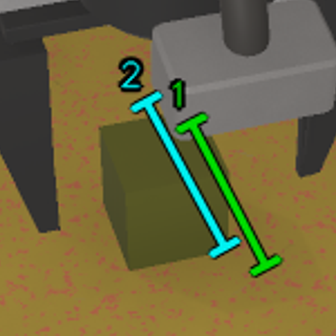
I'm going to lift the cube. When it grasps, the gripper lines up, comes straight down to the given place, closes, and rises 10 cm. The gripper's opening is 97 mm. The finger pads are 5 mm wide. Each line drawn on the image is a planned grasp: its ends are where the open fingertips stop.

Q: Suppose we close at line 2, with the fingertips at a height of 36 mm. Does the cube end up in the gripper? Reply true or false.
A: true
